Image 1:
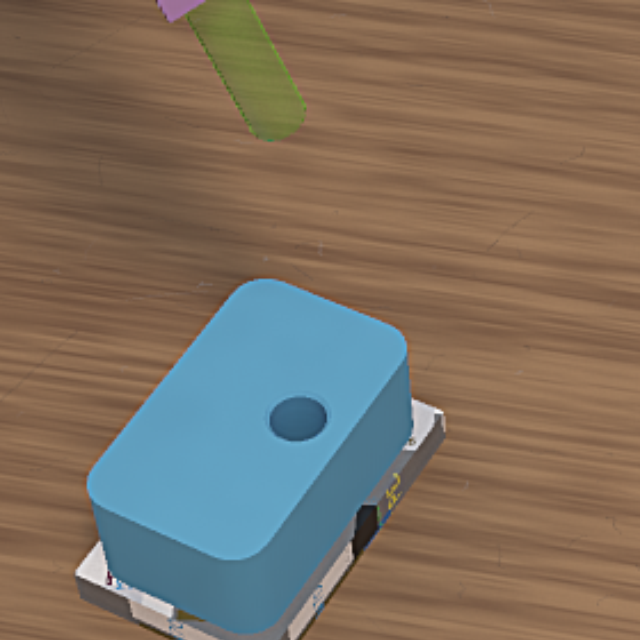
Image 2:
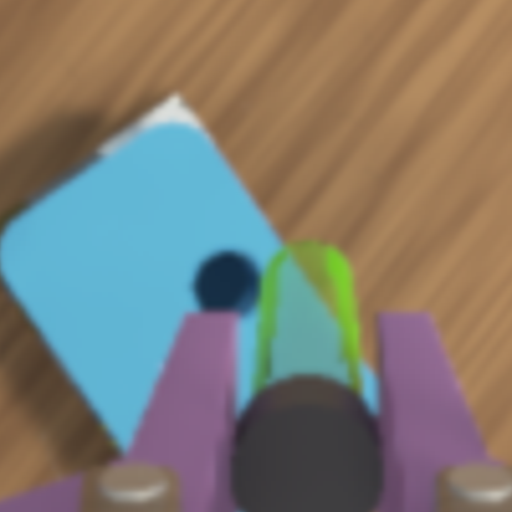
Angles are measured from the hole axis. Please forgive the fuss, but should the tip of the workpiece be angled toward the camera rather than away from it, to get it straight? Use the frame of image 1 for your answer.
No
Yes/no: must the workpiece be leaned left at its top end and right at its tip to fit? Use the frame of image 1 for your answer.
no
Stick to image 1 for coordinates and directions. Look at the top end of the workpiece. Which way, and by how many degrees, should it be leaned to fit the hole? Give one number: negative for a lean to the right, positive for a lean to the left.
-17°
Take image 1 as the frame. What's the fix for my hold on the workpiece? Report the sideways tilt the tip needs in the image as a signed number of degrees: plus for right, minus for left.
-17°
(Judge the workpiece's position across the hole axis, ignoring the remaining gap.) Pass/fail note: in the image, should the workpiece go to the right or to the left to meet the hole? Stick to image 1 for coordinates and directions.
To the left
